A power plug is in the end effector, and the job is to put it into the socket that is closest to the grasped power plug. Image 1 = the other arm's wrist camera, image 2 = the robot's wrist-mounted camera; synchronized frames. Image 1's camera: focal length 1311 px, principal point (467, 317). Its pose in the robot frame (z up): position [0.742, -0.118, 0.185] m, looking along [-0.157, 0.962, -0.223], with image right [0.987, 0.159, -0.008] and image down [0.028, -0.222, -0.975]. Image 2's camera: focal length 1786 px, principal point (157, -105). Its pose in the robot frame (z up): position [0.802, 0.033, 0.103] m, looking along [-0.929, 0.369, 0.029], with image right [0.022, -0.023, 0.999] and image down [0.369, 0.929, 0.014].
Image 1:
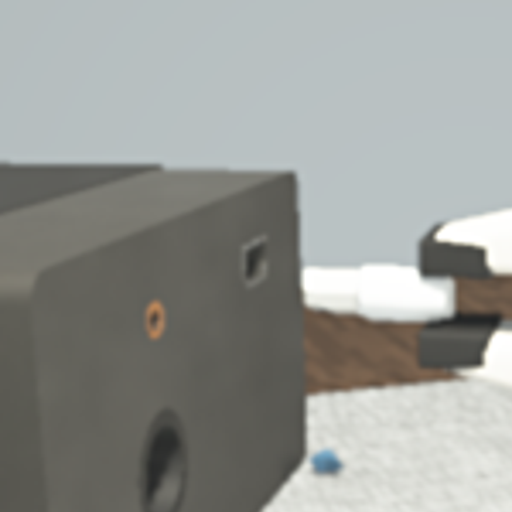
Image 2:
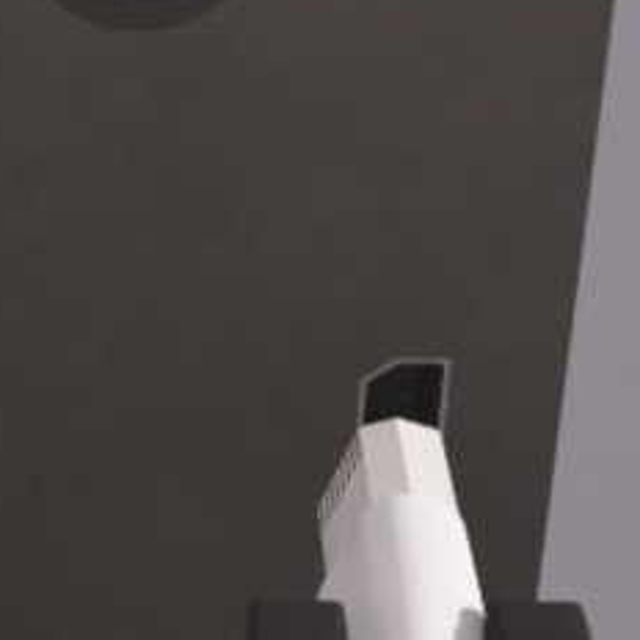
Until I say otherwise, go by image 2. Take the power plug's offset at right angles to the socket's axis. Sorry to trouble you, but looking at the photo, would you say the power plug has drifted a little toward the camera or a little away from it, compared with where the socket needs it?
toward
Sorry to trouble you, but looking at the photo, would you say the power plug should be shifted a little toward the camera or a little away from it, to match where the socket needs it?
away
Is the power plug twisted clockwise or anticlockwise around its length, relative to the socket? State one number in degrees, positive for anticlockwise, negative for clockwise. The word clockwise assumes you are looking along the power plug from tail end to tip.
-19
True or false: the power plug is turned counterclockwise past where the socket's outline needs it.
False
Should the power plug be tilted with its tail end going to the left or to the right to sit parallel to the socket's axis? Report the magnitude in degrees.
right, 1 degree
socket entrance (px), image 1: (255, 262)
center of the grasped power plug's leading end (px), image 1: (312, 291)
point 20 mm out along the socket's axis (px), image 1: (344, 264)
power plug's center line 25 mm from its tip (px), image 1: (428, 296)
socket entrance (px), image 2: (400, 424)
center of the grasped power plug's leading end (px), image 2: (373, 477)
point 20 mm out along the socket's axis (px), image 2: (432, 563)
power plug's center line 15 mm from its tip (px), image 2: (393, 595)
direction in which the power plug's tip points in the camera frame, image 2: [0.00, -0.38, 0.92]
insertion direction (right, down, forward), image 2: [-0.02, -0.37, 0.93]
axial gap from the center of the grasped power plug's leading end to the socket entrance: 14.0 mm
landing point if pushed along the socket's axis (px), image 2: (354, 384)
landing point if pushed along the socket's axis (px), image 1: (249, 289)
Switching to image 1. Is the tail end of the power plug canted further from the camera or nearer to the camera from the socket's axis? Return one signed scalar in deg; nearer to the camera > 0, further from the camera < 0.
-1
